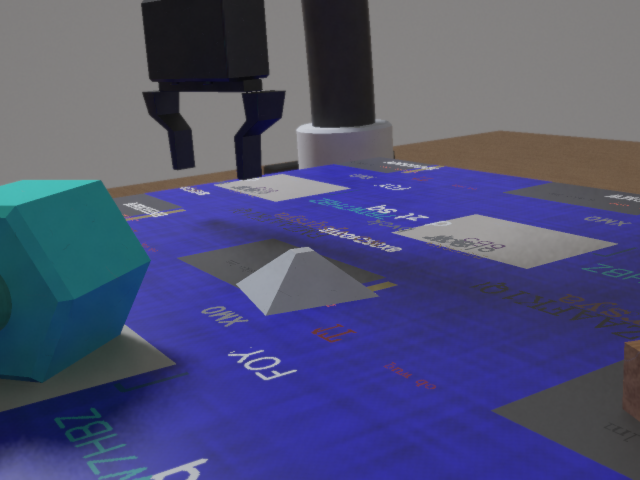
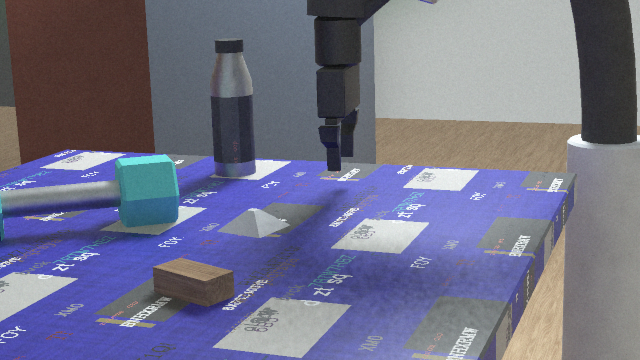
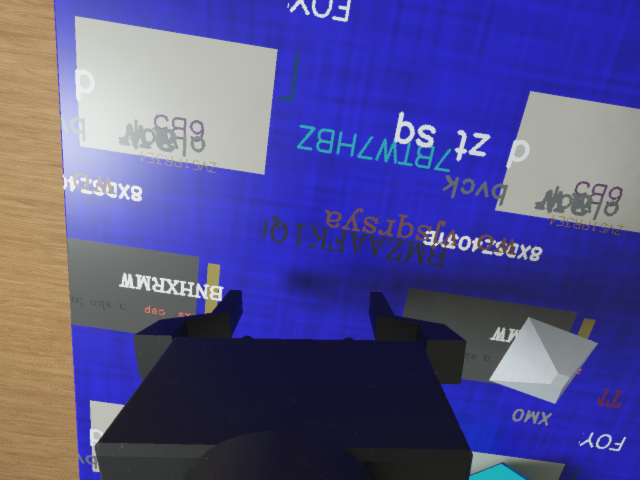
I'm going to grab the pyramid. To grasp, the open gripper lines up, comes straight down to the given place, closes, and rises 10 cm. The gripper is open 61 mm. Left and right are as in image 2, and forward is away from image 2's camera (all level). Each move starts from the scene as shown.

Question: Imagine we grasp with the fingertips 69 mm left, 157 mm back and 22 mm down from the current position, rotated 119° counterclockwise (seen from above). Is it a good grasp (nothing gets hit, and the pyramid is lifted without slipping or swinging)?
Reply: No.

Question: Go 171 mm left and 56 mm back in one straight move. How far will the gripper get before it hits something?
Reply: About 145 mm

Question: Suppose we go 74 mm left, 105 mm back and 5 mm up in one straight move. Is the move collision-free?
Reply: Yes.
